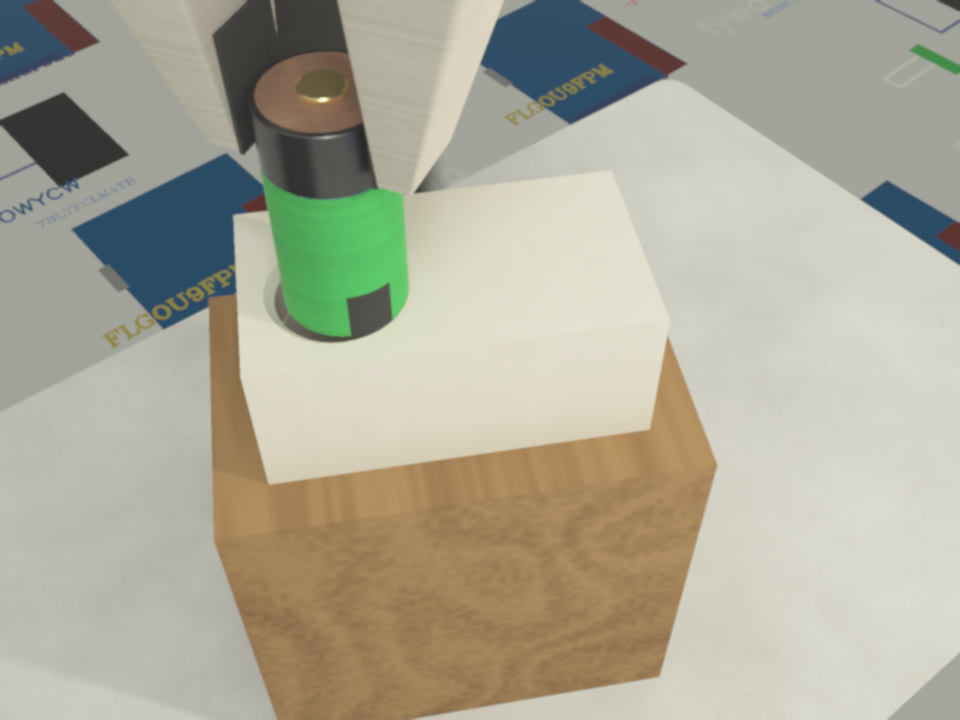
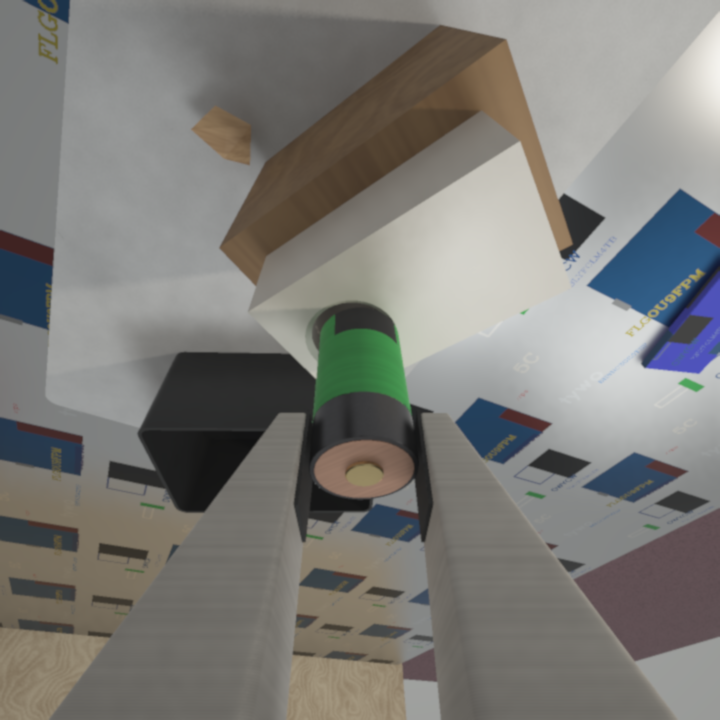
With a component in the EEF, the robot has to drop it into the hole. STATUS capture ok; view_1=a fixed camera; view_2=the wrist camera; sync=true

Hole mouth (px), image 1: (336, 288)
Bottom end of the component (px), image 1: (347, 291)
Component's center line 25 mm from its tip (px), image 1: (335, 199)
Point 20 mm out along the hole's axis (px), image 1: (326, 217)
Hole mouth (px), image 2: (351, 339)
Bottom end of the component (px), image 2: (359, 339)
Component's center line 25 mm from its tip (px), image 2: (361, 394)
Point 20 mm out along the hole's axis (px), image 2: (351, 382)
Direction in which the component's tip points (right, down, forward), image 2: [-0.03, -0.66, 0.75]
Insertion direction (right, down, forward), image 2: [-0.02, -0.66, 0.75]
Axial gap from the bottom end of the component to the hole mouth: 0.2 mm
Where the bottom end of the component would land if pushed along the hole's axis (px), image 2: (359, 339)
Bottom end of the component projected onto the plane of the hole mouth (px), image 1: (347, 292)

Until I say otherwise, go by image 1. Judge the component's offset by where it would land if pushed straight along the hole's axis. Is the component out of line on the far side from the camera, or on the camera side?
On the camera side, 1.4 mm.

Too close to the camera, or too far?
Too close.

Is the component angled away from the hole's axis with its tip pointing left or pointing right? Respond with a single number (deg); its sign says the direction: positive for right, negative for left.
0

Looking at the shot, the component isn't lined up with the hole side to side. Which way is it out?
Right
